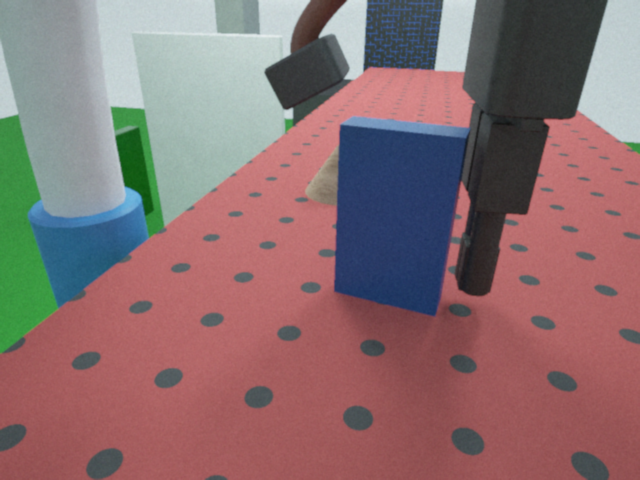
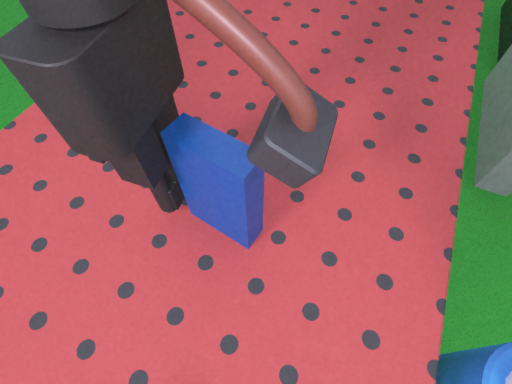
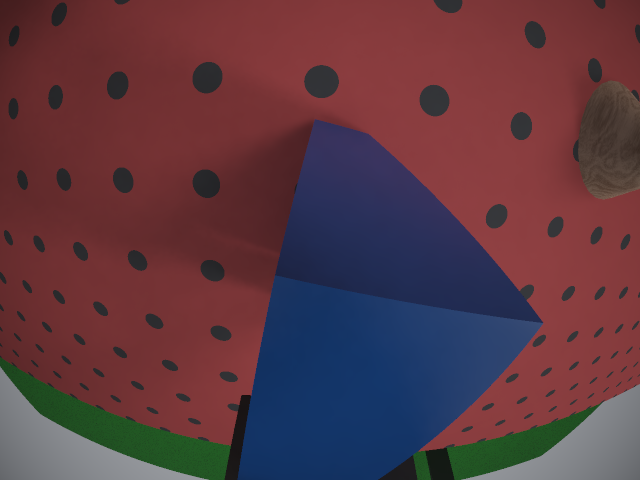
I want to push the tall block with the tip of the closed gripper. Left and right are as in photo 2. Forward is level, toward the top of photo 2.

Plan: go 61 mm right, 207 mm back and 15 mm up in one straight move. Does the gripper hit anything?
Yes
